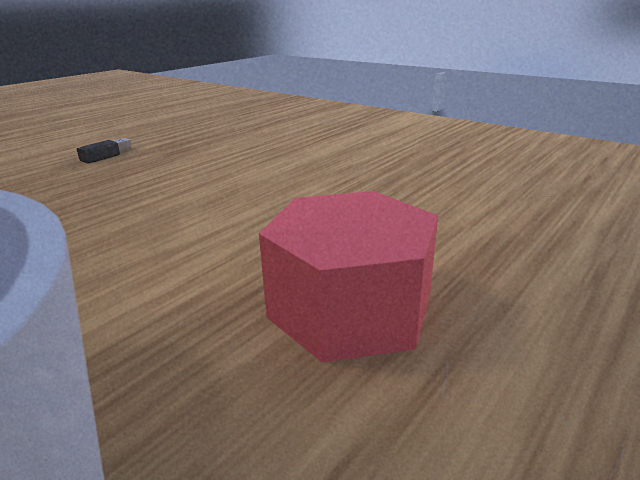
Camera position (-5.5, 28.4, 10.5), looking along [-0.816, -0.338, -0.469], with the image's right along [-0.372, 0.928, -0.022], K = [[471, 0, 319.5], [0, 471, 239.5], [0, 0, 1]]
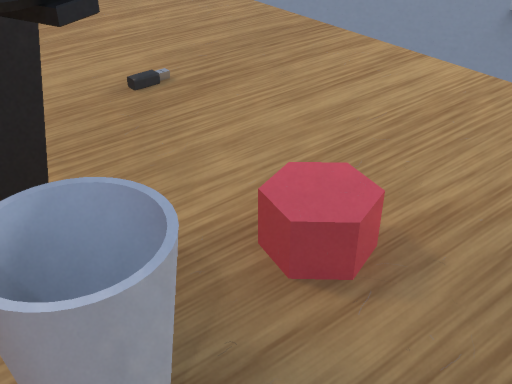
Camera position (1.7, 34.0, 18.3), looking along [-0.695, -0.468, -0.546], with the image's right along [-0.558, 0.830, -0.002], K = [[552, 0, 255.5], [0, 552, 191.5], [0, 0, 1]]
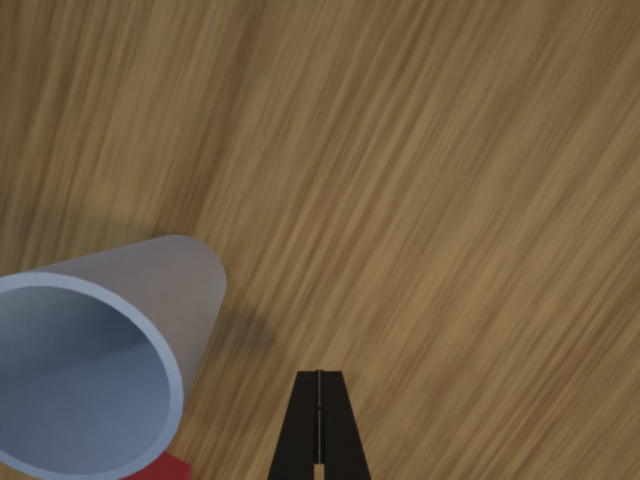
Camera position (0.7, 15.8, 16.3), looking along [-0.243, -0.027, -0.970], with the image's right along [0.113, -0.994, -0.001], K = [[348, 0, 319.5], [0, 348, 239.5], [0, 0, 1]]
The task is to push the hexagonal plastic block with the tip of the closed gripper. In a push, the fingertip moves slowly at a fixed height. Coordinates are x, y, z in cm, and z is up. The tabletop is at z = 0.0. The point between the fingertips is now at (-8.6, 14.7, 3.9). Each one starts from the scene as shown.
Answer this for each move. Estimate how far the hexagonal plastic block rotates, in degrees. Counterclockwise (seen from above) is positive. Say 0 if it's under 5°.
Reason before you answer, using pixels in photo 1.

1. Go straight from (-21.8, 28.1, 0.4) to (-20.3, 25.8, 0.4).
Center of mass: (350, 267)
Path: (475, 282) to (409, 291)
Looking along the push, its line passes 0.1 cm left of the center of mass.
That leaves almost no lever to turn it.
Answer: 0

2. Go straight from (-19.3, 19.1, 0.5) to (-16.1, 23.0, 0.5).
Center of mass: (350, 267)
Path: (240, 270) to (294, 341)
Looking along the push, its line passes 2.9 cm right of the center of mass.
Pushing on the right turns it counterclockwise.
Answer: 36

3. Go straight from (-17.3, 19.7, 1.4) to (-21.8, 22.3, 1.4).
Center of mass: (350, 267)
Path: (224, 279) to (335, 237)
Looking along the push, its line passes 2.7 cm left of the center of mass.
Pushing on the left turns it clockwise.
Answer: -45

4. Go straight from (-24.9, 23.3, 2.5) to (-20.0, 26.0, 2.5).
Center of mass: (350, 267)
Path: (379, 187) to (416, 247)
Looking along the push, its line passes 2.3 cm left of the center of mass.
Pushing on the left turns it clockwise.
Answer: -37

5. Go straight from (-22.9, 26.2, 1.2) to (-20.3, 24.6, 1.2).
Center of mass: (350, 267)
Path: (433, 244) to (377, 269)
The line of the push goes through the center of mass.
That leaves almost no lever to turn it.
Answer: 0

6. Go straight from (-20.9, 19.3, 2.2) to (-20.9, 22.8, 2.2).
Center of mass: (350, 267)
Path: (260, 216) to (337, 229)
Looking along the push, its line passes 1.7 cm left of the center of mass.
Pushing on the left turns it clockwise.
Answer: -17
